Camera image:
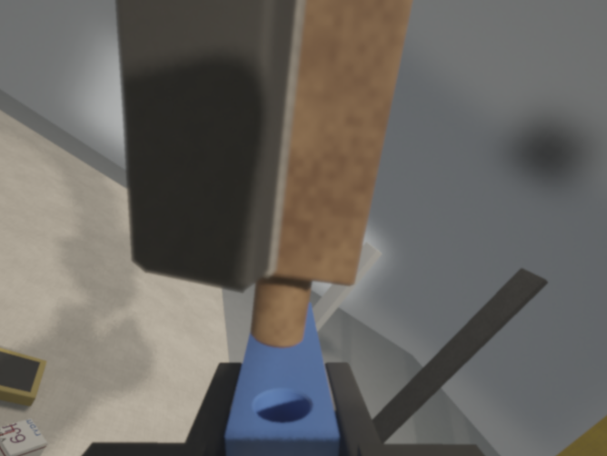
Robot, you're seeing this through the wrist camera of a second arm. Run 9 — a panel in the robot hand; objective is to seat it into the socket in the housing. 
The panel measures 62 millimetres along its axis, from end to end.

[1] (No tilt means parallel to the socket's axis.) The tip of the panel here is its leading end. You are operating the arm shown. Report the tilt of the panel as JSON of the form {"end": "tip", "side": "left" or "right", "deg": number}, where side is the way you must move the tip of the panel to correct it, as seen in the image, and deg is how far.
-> {"end": "tip", "side": "right", "deg": 7.6}
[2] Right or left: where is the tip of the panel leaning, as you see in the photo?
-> left
